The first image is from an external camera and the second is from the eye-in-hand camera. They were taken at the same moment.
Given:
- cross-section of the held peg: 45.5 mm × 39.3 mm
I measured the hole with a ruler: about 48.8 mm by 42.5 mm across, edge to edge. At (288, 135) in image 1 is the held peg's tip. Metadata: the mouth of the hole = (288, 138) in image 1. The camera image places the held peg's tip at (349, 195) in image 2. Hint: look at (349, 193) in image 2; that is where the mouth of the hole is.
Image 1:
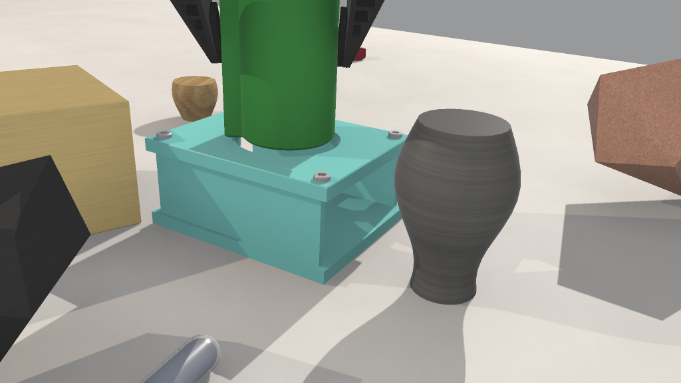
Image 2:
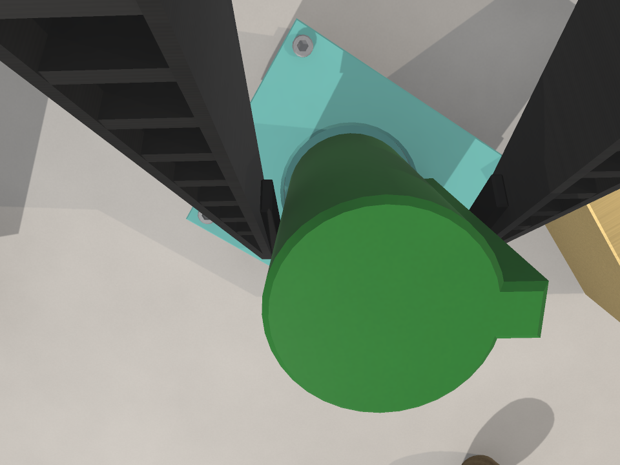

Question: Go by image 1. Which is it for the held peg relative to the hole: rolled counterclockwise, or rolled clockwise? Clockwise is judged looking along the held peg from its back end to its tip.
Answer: Counterclockwise

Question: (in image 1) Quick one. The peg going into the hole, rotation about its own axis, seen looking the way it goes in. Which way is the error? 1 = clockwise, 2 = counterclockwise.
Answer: 2

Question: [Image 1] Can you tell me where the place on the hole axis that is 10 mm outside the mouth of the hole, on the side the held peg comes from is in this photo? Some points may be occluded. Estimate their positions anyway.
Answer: (288, 115)

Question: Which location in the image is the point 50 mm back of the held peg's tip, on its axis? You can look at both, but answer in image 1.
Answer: (288, 13)

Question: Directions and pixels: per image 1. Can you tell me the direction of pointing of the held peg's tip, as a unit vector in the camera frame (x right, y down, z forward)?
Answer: [-0.04, 0.91, 0.40]

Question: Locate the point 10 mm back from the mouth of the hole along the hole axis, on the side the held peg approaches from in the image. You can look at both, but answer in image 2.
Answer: (351, 200)

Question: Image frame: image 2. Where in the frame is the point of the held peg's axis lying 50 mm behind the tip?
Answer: (365, 250)

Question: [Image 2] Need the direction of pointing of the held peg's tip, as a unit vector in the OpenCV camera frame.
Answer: [0.01, -0.32, 0.95]

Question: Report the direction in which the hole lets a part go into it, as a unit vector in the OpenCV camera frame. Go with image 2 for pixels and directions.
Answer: [0.01, -0.32, 0.95]

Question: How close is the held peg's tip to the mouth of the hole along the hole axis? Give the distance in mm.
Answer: 1 mm

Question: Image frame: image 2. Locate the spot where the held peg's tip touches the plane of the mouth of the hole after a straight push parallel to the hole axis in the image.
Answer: (349, 194)

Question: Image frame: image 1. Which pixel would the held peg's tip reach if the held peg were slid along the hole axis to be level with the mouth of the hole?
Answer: (288, 137)
